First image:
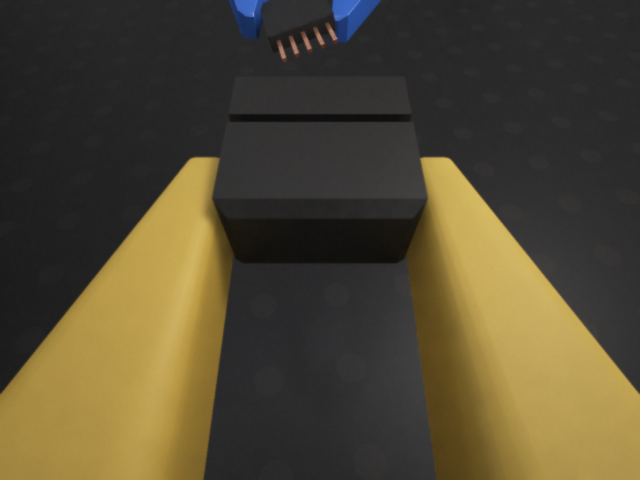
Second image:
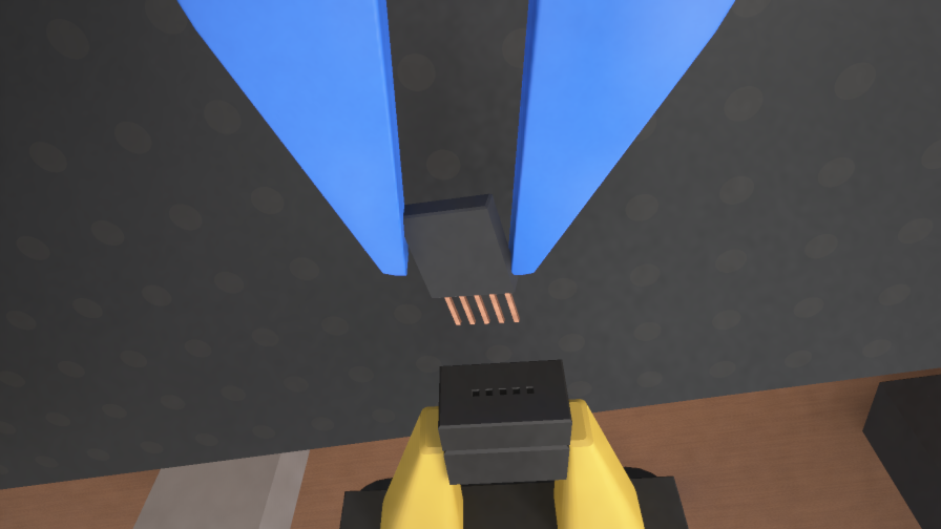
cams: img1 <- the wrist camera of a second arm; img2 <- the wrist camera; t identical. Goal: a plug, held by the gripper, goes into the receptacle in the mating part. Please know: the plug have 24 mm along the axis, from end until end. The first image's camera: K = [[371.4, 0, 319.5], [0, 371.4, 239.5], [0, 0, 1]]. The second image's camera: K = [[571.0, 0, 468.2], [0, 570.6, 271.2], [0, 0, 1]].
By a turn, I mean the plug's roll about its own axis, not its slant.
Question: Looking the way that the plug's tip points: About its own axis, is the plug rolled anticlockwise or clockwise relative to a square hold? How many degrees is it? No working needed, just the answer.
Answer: clockwise, 14 degrees
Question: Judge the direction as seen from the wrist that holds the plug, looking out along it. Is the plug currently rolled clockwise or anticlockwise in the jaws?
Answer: clockwise
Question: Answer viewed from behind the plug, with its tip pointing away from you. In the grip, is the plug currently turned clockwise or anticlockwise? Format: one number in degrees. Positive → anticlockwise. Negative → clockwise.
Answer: -14
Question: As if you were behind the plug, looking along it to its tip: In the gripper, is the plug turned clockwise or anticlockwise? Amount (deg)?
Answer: clockwise, 14 degrees
